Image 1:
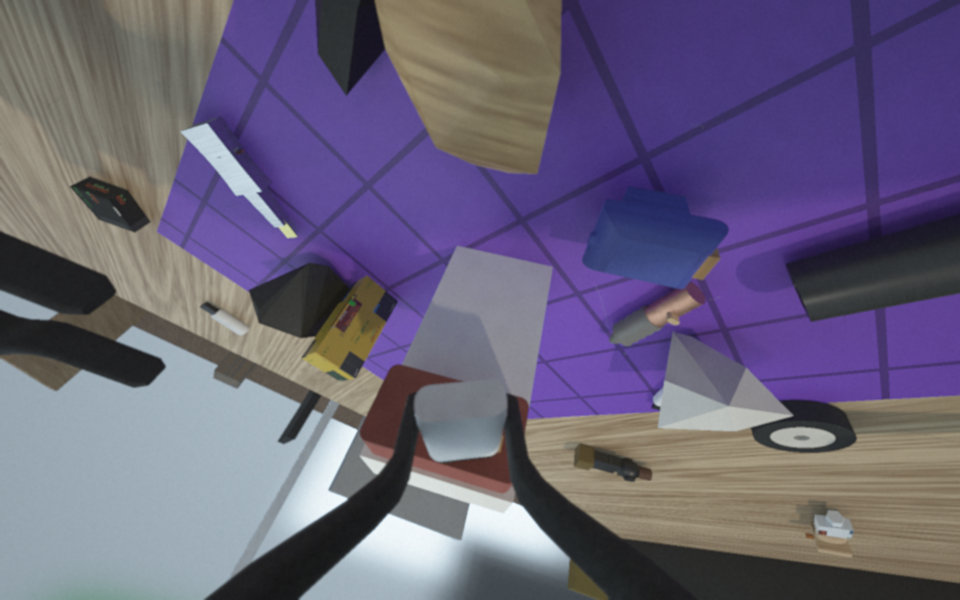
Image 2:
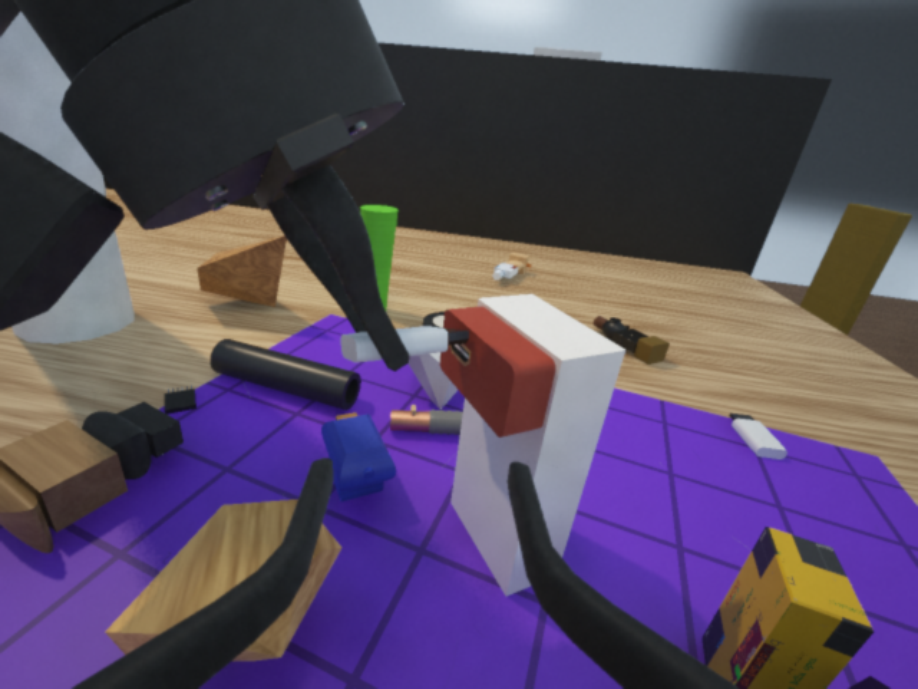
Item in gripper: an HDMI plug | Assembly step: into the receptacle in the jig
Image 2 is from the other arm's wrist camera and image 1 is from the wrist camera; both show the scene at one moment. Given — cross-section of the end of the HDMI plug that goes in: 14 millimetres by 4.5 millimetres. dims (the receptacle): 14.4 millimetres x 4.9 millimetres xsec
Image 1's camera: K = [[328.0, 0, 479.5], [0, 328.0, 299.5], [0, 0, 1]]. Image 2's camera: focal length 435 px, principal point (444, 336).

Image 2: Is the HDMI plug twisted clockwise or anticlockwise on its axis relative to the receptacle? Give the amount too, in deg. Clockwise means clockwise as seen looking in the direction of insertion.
21° anticlockwise

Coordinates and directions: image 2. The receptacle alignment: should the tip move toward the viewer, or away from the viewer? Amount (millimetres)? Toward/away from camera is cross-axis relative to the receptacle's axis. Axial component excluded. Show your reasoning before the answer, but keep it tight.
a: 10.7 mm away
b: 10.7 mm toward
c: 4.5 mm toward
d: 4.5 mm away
Image 2: tip at (459, 335), receptacle at (459, 350)
Image 1: tip at (464, 452), receptacle at (475, 432)
Let g be the gap along the axis, d the offset away from image 2's camera, and s the offset downward in image 2
s ≈ -5.0 mm
In image 2 it looks -0.8 mm out along the axis: 0.9 g + 0.44 d + 0.01 s = -0.8
In image 1 it looks -2.2 mm across the axis (right is positive): 0.92 d - 0.39 s = -2.2
Solving: g = 1.4 mm, d = -4.5 mm
So: d

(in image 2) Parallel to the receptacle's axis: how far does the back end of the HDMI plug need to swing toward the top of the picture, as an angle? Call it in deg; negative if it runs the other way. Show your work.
Tip at (459, 335)
30 mm back along its center line: (377, 344)
If it were straight, that would be at (375, 345)
The difference has a component of 0.3 px toward the top of the picture
At about 3.14 px/mm, that's 0.3 / 3.14 = 0.1 mm
Its back end leans asin(0.1 / 30) = 0° that way
So: 0

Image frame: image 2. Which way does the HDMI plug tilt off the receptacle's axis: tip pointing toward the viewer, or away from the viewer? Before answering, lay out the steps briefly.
Tip at (459, 335)
30 mm back along its center line: (377, 344)
If it were straight, that would be at (375, 345)
The difference has a component of 1.2 px toward the viewer
At about 0.86 px/mm, that's 1.2 / 0.86 = 1.4 mm
Its back end leans asin(1.4 / 30) = 3° that way, so its tip points away from the viewer
So: away
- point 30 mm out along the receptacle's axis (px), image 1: (482, 391)
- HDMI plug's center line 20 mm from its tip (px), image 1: (463, 430)
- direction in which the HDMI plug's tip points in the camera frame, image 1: [-0.02, 0.62, 0.78]
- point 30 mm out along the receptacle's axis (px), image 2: (378, 360)
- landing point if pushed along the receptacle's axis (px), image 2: (463, 335)
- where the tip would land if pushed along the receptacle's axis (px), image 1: (464, 453)
